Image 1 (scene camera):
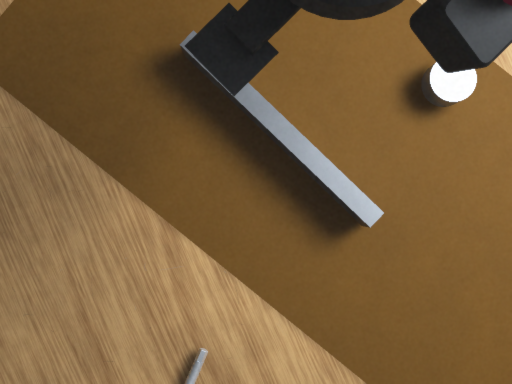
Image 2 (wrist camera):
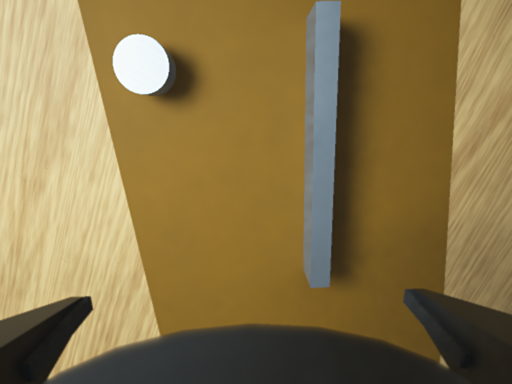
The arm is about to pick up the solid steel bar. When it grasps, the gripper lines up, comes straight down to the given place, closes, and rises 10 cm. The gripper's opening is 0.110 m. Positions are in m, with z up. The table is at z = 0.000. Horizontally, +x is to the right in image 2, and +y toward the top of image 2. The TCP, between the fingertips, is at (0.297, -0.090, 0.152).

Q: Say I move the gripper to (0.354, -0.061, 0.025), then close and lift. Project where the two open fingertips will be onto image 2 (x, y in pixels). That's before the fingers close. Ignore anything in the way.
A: (251, 164) and (392, 162)

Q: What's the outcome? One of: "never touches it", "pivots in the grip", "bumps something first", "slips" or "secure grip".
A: secure grip

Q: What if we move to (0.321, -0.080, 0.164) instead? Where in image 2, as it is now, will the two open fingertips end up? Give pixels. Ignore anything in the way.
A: (148, 297) and (502, 289)

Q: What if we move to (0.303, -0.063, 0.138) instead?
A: (119, 216) and (409, 212)

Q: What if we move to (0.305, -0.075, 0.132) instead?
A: (134, 238) and (400, 233)

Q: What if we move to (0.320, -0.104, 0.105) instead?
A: (188, 267) and (394, 263)
